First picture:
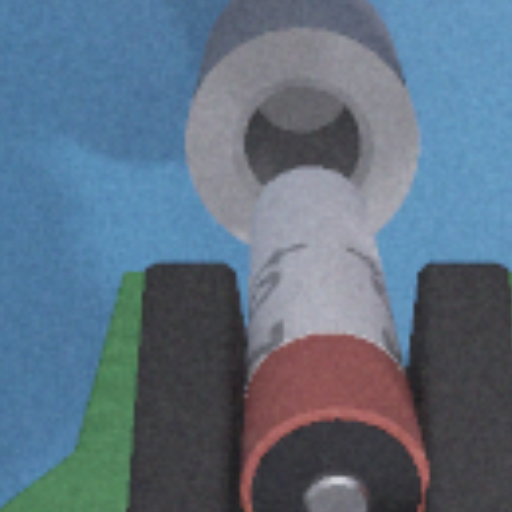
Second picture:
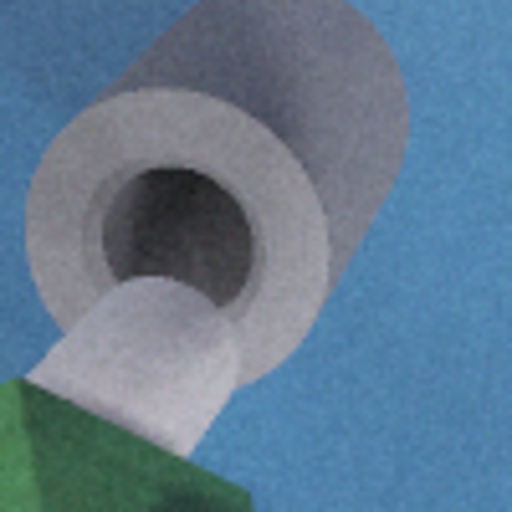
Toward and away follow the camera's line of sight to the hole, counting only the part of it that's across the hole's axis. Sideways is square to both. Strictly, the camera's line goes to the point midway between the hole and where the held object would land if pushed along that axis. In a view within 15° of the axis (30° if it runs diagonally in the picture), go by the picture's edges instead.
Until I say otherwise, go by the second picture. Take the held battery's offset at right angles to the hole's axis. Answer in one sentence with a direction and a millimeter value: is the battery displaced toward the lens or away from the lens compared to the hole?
It is displaced 0.7 mm away from the lens.
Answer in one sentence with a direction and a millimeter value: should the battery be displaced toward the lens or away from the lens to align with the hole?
It should be displaced 0.7 mm toward the lens.
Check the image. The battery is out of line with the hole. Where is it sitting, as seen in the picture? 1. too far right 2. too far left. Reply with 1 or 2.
1
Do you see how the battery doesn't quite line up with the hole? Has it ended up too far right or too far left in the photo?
It's ended up too far right.
